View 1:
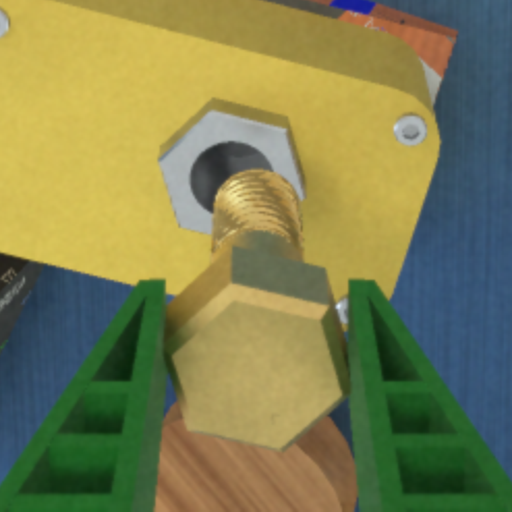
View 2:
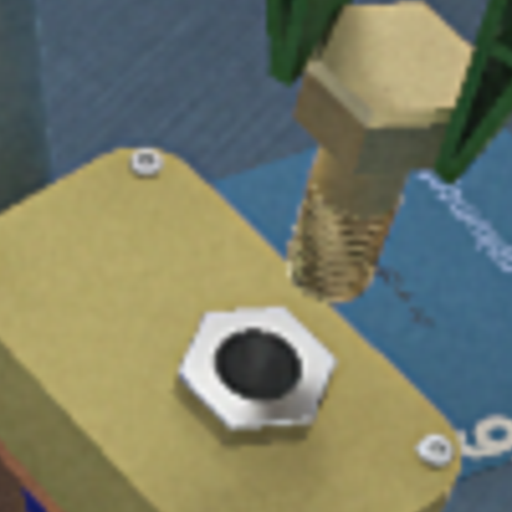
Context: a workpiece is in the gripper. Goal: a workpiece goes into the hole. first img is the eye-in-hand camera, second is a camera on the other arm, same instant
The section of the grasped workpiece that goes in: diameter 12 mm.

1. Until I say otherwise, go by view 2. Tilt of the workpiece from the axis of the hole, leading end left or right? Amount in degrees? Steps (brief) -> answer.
Leading end at (328, 270)
30 mm back along its center line: (379, 113)
If it were straight, that would be at (371, 112)
The difference has a component of 8.0 px right
At about 8.38 px/mm, that's 8.0 / 8.38 = 1.0 mm
Its back end leans asin(1.0 / 30) = 2° that way, so its leading end points left
Answer: 2 degrees left
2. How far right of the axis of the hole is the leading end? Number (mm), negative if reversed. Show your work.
Leading end at (328, 270), hole at (257, 364)
Gap along the axis ≈ 19.0 mm
Pushed straight in, it lands at (304, 355)
Its miss has a component of 43.3 px right
Scale that way ≈ 7.15 px/mm
Offset = 43.3 / 7.15 = 6.1 mm
Answer: 6.1
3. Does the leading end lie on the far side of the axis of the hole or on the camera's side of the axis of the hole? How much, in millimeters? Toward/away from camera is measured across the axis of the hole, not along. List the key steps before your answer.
View 2: leading end at (328, 270), hole at (257, 364)
View 1: leading end at (257, 207), hole at (232, 180)
Let g be the gap along the axis, d the offset away from view 2's camera, and s the offset to the right in view 2
s ≈ 6.1 mm
In view 2 it looks 14.2 mm out along the axis: 0.6 g + 0.8 d - 0.01 s = 14.2
In view 1 it looks 3.2 mm out along the axis: 0.45 g - 0.79 d - 0.42 s = 3.2
Solving: g = 19.0 mm, d = 3.5 mm
Answer: 3.5 mm to the far side
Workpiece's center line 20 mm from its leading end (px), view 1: (257, 282)
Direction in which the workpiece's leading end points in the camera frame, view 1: [0.00, -0.28, 0.96]
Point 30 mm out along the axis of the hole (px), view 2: (291, 226)
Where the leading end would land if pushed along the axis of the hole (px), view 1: (260, 146)
